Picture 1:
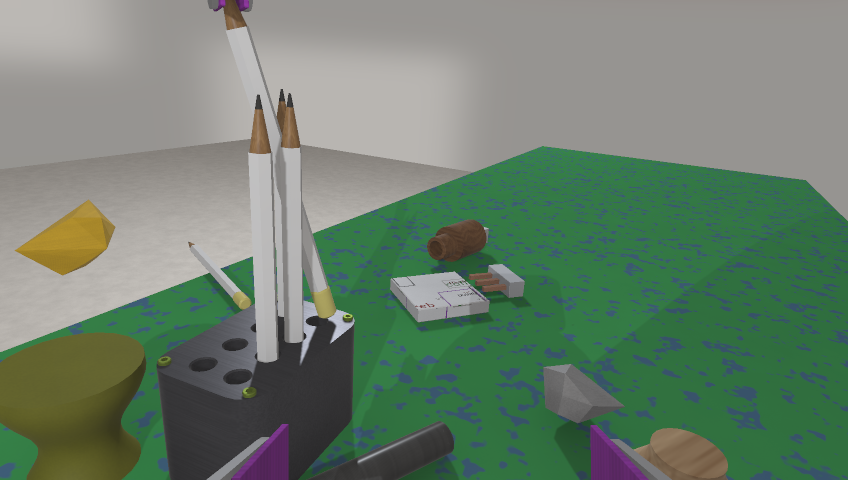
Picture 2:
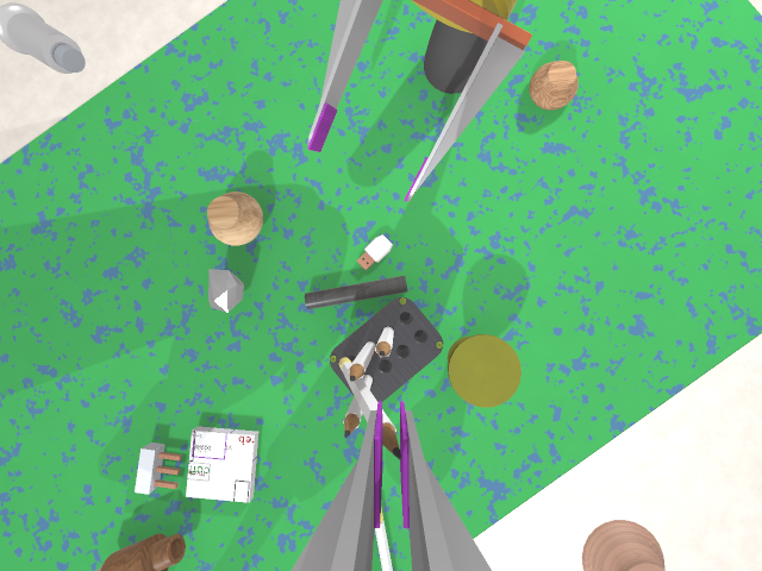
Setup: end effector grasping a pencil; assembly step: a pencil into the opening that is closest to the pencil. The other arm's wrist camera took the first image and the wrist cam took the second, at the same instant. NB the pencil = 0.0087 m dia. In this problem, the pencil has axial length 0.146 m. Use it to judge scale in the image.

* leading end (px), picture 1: (327, 314)
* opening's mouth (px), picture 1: (317, 320)
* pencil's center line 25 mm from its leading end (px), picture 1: (313, 267)
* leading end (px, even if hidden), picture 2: (344, 363)
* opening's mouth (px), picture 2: (352, 362)
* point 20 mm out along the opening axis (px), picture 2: (348, 368)
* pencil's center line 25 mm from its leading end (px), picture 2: (349, 370)
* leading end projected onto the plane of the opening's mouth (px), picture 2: (345, 362)
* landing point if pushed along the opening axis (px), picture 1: (327, 319)

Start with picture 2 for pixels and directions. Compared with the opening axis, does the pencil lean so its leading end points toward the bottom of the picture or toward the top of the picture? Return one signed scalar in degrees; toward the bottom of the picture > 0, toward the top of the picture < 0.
-1

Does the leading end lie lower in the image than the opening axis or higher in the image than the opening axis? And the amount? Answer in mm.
0.1 mm higher

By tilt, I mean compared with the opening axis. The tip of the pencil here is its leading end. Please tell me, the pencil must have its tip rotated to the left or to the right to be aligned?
To the right.

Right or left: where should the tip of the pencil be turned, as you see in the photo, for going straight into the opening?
right

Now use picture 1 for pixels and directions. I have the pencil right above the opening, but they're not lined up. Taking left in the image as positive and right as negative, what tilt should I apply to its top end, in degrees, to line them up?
-15°

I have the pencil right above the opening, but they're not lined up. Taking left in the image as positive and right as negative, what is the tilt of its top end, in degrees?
15°
